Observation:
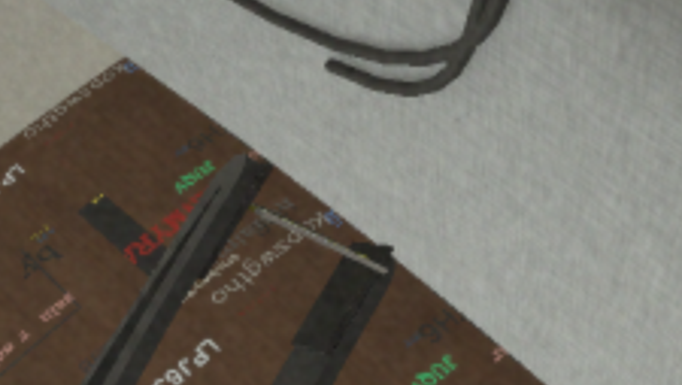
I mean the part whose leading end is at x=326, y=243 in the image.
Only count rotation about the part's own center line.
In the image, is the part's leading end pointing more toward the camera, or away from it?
Toward
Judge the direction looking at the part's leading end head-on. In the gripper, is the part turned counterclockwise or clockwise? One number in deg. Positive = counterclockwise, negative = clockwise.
8
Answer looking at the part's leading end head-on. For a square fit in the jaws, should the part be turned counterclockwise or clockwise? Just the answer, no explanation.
Clockwise
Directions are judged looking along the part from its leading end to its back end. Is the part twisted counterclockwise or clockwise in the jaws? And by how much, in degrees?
Counterclockwise, 8°
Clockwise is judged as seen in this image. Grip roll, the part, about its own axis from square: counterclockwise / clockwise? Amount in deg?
Counterclockwise, 8°
